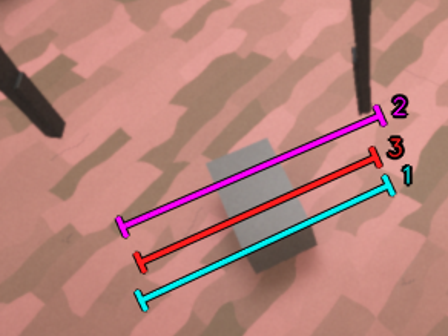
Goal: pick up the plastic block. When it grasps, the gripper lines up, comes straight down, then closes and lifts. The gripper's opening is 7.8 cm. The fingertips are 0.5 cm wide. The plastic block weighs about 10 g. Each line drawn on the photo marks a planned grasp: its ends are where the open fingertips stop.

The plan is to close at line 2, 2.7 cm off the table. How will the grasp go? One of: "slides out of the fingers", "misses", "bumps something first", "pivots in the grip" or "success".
misses
